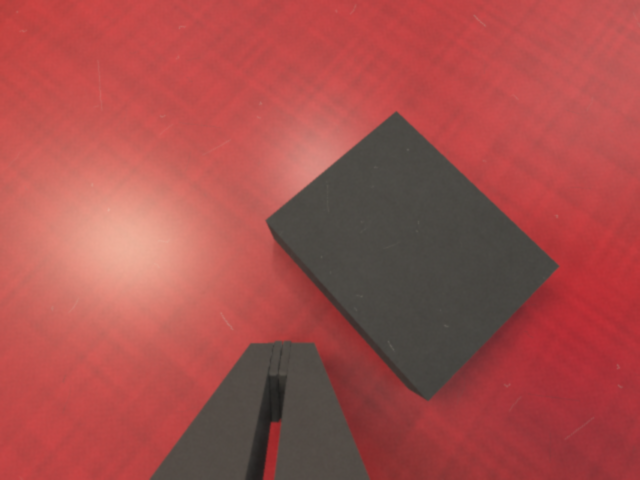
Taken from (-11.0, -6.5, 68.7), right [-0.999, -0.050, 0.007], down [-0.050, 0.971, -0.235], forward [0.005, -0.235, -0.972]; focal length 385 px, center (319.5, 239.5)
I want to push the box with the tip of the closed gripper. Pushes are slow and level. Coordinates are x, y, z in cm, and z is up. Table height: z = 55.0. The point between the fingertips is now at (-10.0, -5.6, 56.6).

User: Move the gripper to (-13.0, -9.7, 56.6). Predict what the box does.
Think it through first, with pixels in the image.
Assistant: The push goes from (283, 362) to (383, 234).
In the image, it goes mostly up.
The center of mass is at (402, 251).
The push's line passes left of the center of mass.
Pushing up, left of the center of mass, turns it clockwise.
Answer: It slides, and turns clockwise by about 15° (seen from above).
